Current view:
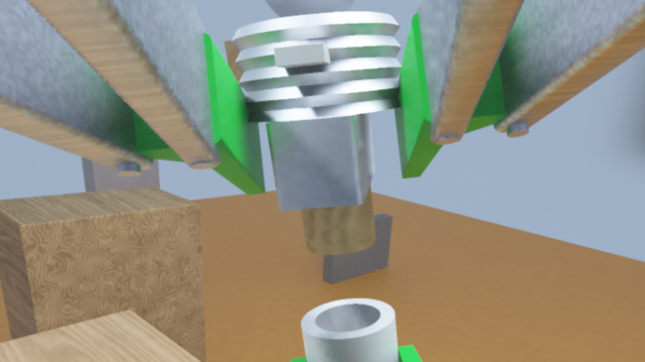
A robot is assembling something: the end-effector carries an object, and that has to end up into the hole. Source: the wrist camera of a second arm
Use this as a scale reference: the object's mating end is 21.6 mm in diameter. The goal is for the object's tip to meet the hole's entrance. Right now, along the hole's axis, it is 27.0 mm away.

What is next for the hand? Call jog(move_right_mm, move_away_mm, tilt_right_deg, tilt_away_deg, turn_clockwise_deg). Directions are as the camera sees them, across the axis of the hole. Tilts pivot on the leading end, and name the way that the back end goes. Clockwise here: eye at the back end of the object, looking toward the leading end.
jog(-0.6, 5.0, 0, 0, 0)
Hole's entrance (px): [347, 317]
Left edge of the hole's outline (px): [315, 321]
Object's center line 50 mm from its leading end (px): [320, 71]
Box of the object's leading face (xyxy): [308, 235, 374, 254]
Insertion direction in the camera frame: [0.09, 0.94, 0.34]
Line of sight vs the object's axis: 74°
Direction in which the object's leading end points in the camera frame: [0.09, 0.94, 0.34]
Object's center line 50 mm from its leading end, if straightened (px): [320, 71]
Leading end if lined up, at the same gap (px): [338, 240]
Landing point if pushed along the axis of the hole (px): [350, 323]
